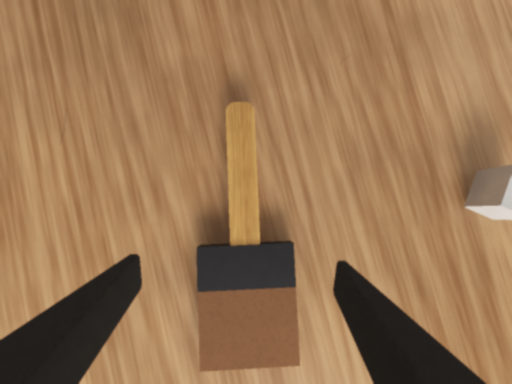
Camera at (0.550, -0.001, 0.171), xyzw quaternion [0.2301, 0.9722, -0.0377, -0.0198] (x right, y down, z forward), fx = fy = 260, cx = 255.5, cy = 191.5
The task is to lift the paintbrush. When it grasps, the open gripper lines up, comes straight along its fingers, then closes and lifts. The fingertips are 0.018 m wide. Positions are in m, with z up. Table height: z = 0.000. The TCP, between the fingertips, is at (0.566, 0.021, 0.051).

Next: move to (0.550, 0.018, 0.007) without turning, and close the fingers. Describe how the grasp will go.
It's held firmly, and lifts cleanly.

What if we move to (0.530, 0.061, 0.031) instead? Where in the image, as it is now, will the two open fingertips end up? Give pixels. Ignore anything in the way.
(254, 300) and (418, 304)

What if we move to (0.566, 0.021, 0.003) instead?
(173, 253) and (310, 258)

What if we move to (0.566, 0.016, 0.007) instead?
(167, 248) and (308, 252)
